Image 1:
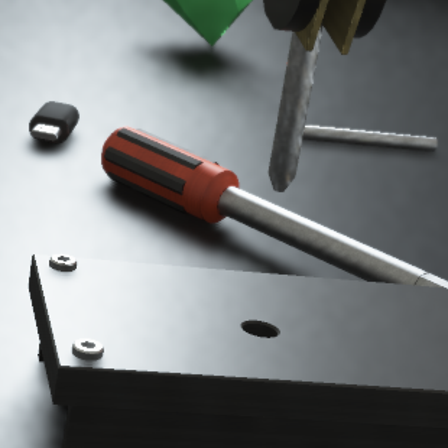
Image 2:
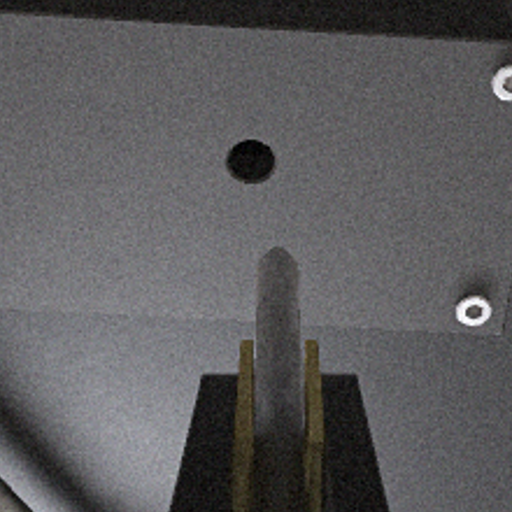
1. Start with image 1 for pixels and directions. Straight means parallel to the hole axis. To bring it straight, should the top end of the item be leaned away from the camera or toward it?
Lean it 4 degrees toward the camera.

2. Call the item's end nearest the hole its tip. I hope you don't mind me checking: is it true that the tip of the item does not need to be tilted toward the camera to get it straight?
Yes

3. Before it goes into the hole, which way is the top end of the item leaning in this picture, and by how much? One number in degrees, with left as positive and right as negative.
2°

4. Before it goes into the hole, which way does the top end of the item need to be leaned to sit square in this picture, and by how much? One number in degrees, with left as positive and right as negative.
-2°

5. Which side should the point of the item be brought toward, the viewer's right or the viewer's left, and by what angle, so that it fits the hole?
The viewer's left, 2°

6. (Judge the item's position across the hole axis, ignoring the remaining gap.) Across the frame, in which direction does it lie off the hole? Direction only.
left

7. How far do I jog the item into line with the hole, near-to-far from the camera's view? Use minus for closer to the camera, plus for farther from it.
+5.0 mm

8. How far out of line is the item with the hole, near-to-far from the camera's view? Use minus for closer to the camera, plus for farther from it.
-5.0 mm
